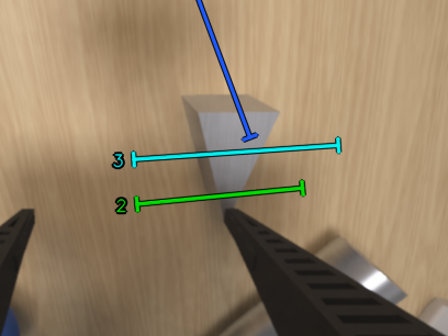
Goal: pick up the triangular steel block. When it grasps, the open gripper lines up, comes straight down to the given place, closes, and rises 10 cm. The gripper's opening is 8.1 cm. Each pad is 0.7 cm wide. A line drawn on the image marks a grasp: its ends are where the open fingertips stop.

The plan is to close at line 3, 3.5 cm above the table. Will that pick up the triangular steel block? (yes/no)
no
